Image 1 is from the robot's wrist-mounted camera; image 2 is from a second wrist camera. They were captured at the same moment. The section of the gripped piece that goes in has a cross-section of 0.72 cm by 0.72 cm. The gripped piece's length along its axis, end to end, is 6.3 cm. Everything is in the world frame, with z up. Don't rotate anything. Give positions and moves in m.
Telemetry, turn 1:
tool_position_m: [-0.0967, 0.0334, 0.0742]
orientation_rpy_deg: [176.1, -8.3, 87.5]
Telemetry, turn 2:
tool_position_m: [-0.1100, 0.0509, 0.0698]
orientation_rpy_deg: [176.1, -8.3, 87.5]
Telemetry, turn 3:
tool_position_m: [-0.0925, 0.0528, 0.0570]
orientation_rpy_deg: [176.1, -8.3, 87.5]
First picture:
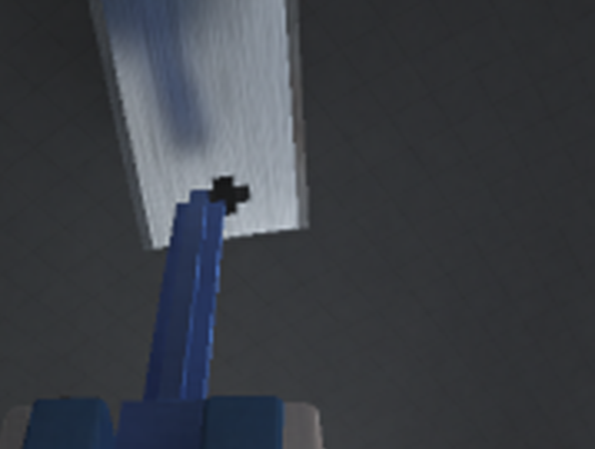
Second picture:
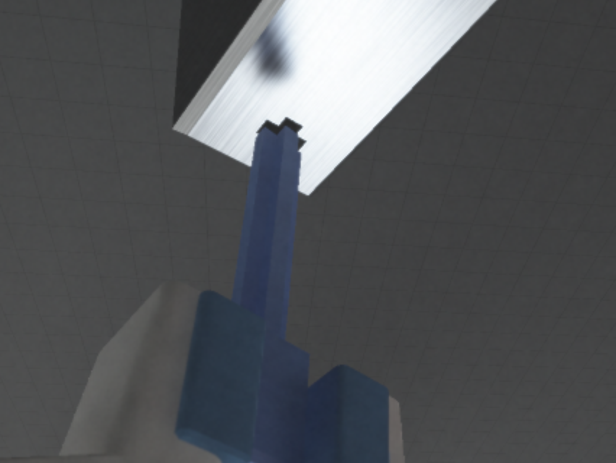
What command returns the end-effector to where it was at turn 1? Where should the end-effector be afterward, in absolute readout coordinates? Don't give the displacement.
[-0.0967, 0.0334, 0.0742]

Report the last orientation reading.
[176.1, -8.3, 87.5]

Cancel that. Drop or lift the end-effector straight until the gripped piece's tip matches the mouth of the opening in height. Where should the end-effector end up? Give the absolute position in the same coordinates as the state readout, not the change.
[-0.0925, 0.0528, 0.0480]

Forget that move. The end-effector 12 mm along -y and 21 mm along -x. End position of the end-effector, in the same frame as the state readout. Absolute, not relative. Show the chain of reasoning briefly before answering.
Now at [-0.0925, 0.0528, 0.0570]
Move by [-0.0210, -0.0120, 0.0000]
x: -0.0925 - 0.0210 = -0.1135
y: 0.0528 - 0.0120 = 0.0408
z: 0.0570 + 0.0000 = 0.0570
Answer: [-0.1135, 0.0408, 0.0570]
